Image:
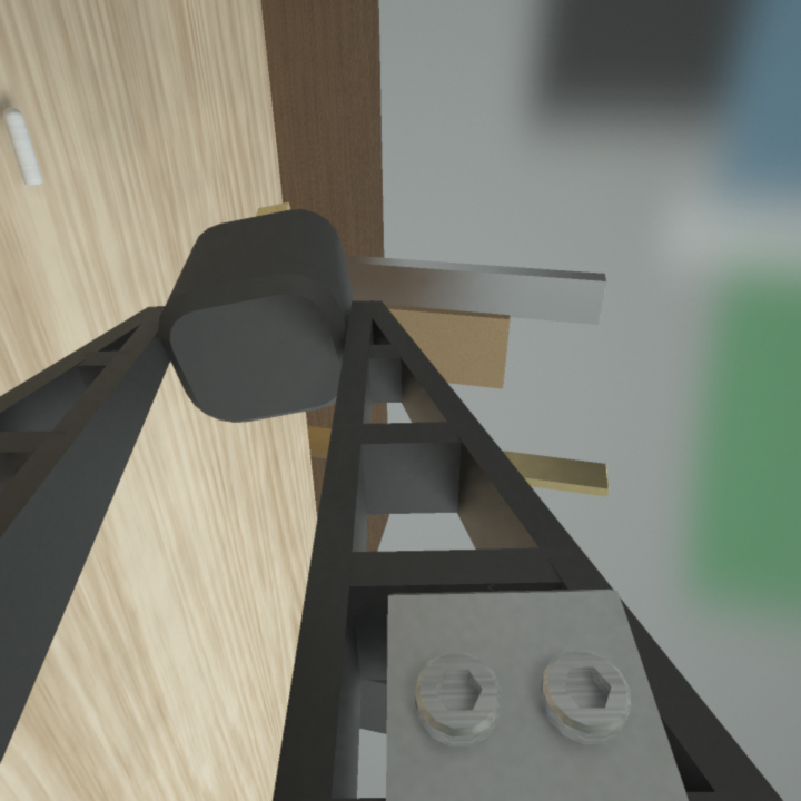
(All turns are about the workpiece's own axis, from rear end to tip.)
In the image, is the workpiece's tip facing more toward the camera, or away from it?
away

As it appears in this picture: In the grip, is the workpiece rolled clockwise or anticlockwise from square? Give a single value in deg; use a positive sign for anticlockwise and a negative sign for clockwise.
8
